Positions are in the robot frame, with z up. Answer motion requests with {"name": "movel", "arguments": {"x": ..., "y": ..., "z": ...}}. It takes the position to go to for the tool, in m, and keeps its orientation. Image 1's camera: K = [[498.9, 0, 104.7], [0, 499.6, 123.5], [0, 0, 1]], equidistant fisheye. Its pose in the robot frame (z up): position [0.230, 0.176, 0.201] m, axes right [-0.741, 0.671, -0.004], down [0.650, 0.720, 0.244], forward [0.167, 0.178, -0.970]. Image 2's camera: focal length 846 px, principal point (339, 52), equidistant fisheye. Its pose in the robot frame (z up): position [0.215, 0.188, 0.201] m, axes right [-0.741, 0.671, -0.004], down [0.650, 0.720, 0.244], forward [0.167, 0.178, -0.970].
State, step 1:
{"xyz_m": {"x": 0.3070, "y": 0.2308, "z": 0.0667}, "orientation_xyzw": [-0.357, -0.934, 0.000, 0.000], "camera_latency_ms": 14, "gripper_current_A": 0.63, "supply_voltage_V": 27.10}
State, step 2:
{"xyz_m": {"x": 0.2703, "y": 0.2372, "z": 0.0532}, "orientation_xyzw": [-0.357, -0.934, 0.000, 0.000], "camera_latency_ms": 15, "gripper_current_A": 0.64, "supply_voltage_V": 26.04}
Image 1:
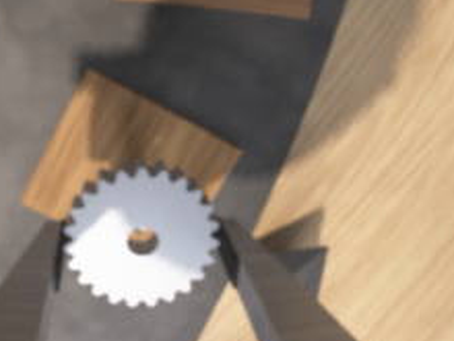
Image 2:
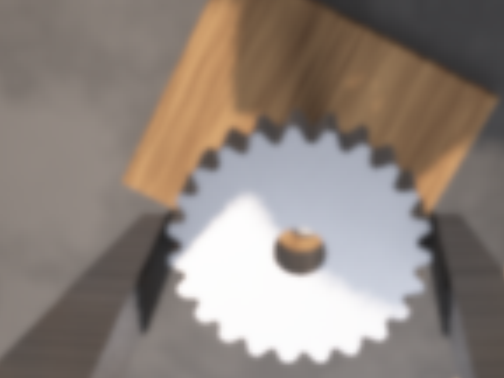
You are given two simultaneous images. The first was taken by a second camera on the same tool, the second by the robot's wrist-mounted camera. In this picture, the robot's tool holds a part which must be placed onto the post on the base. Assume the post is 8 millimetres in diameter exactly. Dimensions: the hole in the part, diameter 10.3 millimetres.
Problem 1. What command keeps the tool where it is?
{"name": "movel", "arguments": {"x": 0.2703, "y": 0.2372, "z": 0.0532}}
